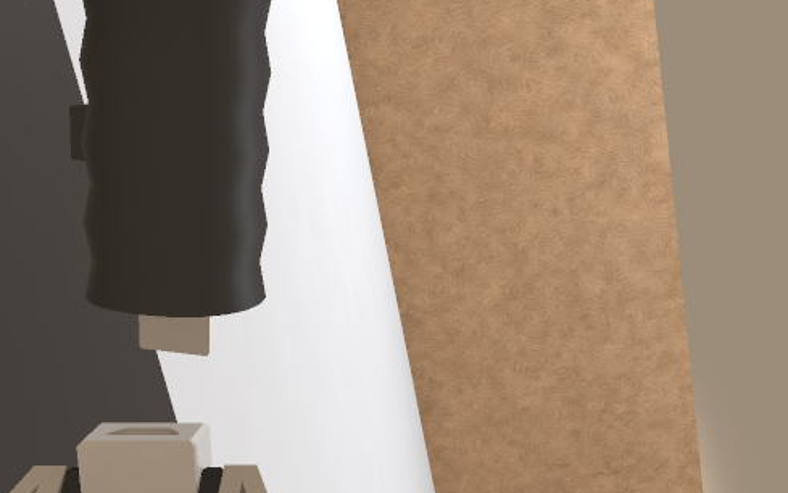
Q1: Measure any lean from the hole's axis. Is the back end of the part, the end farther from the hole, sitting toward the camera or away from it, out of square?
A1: Toward the camera
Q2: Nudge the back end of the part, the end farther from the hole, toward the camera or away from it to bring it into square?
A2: Away from it
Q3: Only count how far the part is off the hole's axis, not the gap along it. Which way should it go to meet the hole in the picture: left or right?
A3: Left
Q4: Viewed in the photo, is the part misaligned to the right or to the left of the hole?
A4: Right
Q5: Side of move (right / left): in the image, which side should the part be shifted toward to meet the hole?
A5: Left
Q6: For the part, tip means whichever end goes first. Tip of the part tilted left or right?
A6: Left
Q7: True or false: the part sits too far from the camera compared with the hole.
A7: False
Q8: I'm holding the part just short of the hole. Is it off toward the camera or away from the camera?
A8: It's off toward the camera.
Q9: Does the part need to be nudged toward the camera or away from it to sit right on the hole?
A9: Away from it
